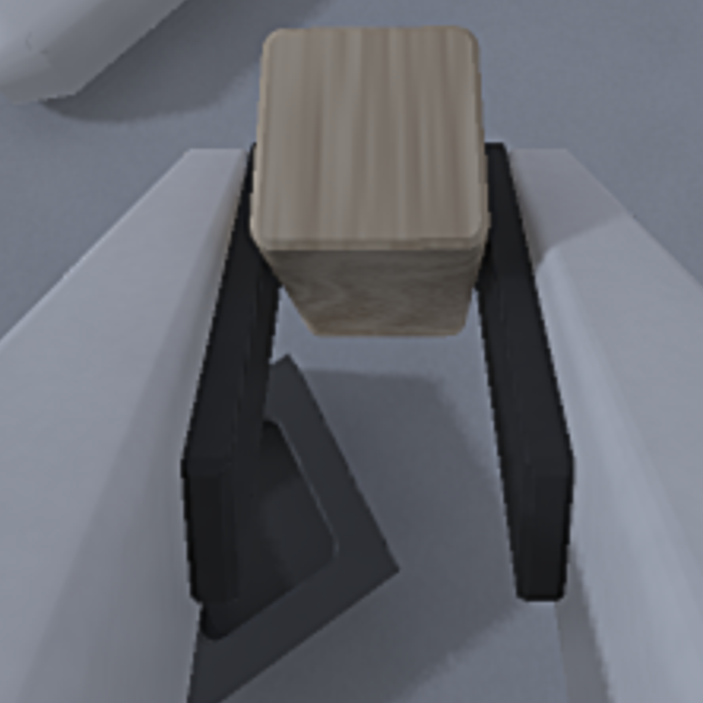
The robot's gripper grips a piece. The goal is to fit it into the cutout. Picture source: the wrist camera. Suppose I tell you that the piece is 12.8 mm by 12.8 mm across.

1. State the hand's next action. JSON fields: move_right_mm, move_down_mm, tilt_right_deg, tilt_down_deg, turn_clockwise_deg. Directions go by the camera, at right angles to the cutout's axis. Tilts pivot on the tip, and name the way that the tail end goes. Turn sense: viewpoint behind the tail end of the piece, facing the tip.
{"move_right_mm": -13.9, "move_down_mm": 18.7, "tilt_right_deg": 0, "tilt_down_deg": -1, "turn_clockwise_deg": -31}
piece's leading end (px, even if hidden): [385, 253]
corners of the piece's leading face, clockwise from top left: [316, 181], [454, 180], [460, 330], [311, 331]
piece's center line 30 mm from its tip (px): [370, 137]
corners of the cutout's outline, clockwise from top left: [145, 495], [272, 412], [340, 554], [207, 650]

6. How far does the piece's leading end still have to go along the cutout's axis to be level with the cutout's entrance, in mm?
Can't tell exactly when looking along the axis: roughly 18 to 30 mm. A look from the side would settle it.
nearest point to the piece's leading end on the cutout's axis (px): [195, 521]
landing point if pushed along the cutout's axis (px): [392, 305]
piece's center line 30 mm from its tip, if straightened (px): [371, 129]
